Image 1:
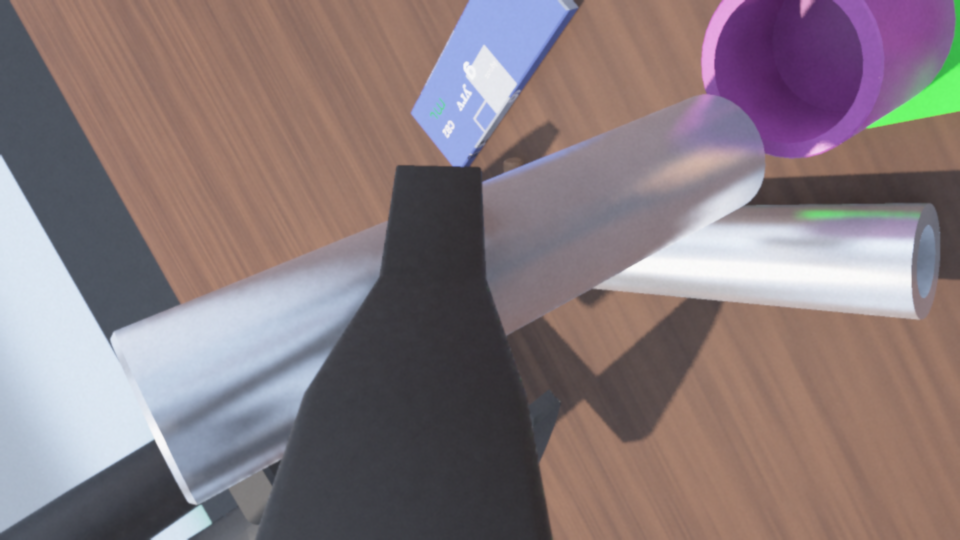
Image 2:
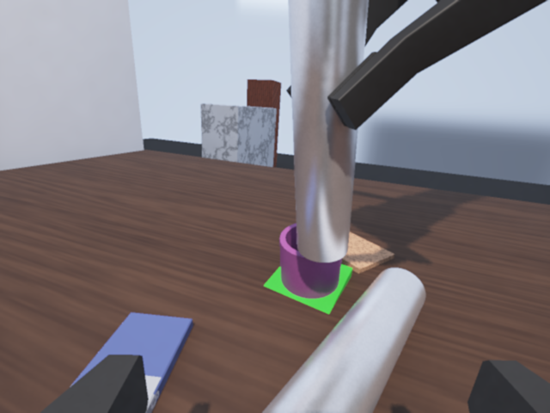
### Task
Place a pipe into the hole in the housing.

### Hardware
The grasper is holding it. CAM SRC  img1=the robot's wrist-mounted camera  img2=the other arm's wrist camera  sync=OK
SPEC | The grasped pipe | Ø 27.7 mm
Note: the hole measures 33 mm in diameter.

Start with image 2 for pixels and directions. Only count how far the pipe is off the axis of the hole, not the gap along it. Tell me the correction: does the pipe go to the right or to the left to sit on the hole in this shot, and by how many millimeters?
To the left, 6.6 millimeters
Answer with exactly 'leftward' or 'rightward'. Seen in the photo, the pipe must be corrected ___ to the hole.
leftward
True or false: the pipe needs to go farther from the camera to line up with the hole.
True
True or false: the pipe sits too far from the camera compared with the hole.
False
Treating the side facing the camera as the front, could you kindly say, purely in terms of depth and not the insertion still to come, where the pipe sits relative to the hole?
In front of it
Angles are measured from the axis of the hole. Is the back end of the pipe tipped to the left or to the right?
left
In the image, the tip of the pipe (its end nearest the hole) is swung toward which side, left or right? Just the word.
right
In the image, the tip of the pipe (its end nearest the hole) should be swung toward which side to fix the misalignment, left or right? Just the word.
left
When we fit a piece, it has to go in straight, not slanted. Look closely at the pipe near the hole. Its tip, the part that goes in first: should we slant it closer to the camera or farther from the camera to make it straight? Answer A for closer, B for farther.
A
